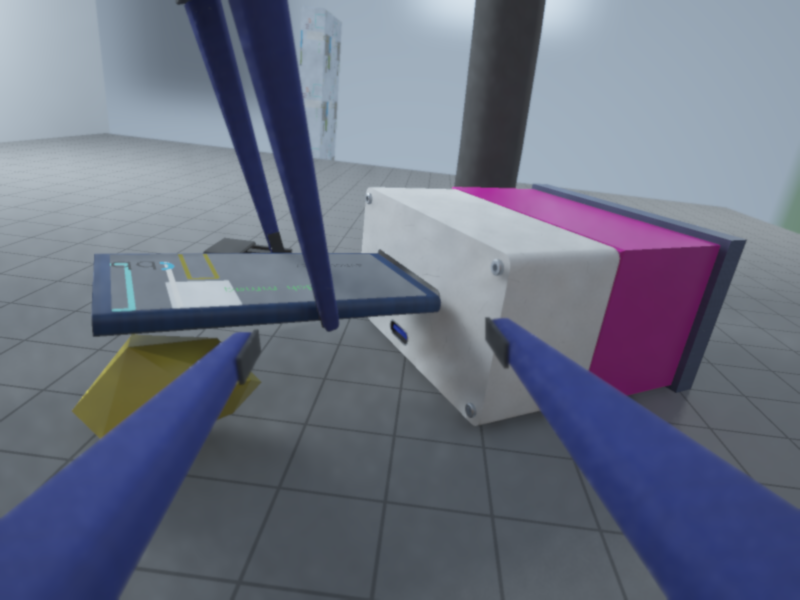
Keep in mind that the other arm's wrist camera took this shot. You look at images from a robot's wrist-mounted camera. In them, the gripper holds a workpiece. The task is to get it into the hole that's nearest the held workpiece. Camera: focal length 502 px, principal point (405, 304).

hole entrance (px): (405, 276)
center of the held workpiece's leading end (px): (404, 279)
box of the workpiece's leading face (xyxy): [374, 254, 440, 310]
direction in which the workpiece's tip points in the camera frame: [0.87, -0.05, 0.50]
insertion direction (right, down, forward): [0.88, -0.08, 0.46]
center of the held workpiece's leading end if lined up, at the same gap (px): (396, 277)
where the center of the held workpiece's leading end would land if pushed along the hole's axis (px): (413, 279)

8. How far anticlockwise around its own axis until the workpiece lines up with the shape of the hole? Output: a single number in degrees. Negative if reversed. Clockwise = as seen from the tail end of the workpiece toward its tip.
0

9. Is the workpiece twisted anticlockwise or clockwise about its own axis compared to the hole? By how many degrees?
0 degrees

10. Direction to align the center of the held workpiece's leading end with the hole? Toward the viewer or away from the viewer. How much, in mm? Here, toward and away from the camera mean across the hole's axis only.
away, 7.6 mm

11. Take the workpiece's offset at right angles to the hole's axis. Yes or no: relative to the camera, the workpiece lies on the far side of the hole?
No

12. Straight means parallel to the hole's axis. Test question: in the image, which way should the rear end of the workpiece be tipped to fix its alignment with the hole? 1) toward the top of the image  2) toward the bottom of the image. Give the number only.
2

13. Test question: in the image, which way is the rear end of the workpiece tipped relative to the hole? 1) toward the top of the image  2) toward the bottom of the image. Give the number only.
1

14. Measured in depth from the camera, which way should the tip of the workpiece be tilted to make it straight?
Toward the camera

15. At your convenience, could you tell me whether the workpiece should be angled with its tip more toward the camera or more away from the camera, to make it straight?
Toward
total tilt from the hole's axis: 3 degrees
